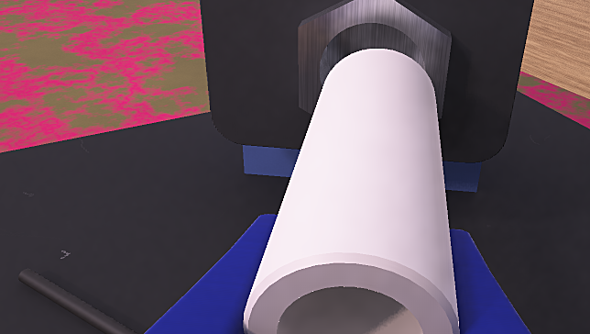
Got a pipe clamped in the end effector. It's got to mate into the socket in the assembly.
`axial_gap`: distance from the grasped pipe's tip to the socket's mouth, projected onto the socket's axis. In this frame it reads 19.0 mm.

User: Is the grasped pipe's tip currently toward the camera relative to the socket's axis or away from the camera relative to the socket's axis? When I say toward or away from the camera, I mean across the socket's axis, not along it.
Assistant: away
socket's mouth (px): (372,74)
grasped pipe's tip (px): (378,102)
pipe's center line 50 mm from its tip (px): (366,200)
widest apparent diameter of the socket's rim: 106 px
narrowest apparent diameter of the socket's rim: 98 px
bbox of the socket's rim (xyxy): [319, 22, 425, 121]
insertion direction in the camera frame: [0.05, -0.46, 0.89]
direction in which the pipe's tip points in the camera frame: [0.05, -0.46, 0.89]
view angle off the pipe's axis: 26°
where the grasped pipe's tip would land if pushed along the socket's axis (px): (381,78)
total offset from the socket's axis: 3 mm
